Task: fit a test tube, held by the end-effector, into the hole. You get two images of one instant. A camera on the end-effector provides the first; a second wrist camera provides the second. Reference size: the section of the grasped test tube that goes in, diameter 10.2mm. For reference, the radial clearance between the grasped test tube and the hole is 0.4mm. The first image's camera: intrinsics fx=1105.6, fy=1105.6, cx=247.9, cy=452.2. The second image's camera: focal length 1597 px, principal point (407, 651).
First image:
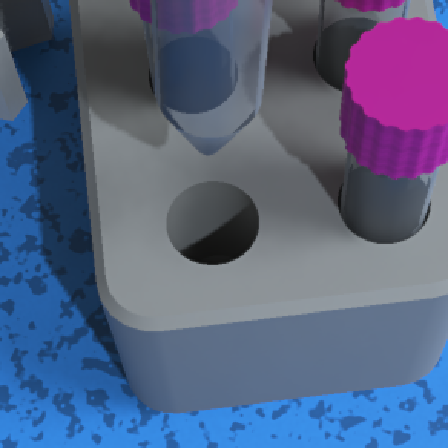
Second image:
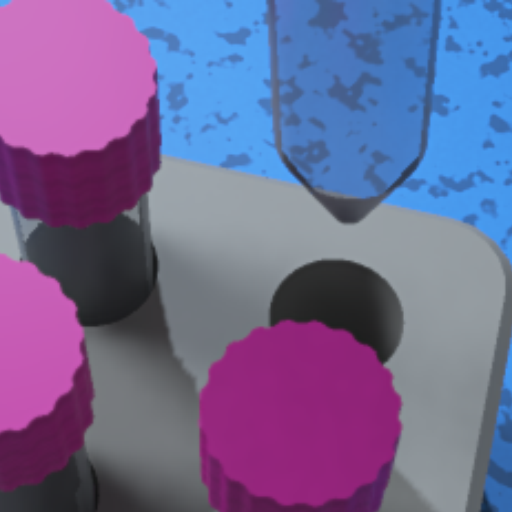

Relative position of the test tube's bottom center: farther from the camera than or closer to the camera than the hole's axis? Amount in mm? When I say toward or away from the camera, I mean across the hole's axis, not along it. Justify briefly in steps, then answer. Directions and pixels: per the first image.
The first image: bottom at (207, 144), hole at (212, 222)
The second image: bottom at (349, 208), hole at (336, 318)
Let g be the gap along the axis, d the offset away from the first image's camera, and s the offset to the right in the first image
s ≈ 0.2 mm
In the first image it looks 7.9 mm out along the axis: 0.47 g + 0.88 d = 7.9
In the second image it looks 7.8 mm out along the axis: 0.48 g - 0.87 d + 0.1 s = 7.8
Solving: g = 16.5 mm, d = 0.2 mm
=> 0.2 mm farther
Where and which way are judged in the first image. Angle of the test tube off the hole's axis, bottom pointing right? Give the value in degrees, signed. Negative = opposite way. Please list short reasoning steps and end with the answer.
Bottom at (207, 144)
20 mm back along its center line: (211, 14)
If it were straight, that would be at (196, 16)
The difference has a component of 14.3 px right
At about 11.69 px/mm, that's 14.3 / 11.69 = 1.2 mm
Its back end leans asin(1.2 / 20) = 3° that way, so its bottom points left
=> -3
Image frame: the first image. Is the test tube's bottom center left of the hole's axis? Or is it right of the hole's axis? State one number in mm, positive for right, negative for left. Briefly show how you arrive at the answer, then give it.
Bottom at (207, 144), hole at (212, 222)
Gap along the axis ≈ 16.4 mm
Pushed straight in, it lands at (214, 221)
Its miss has a component of 1.7 px right
Scale that way ≈ 8.54 px/mm
Offset = 1.7 / 8.54 = 0.2 mm
=> +0.2
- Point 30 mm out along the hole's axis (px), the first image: (198, 64)
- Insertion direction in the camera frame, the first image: [0.01, 0.28, 0.96]
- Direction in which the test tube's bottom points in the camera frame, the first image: [-0.05, 0.29, 0.96]
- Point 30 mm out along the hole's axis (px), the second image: (368, 91)
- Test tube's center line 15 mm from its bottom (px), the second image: (352, 75)
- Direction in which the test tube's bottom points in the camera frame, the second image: [-0.05, 0.29, 0.96]
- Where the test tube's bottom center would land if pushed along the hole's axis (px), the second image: (334, 319)
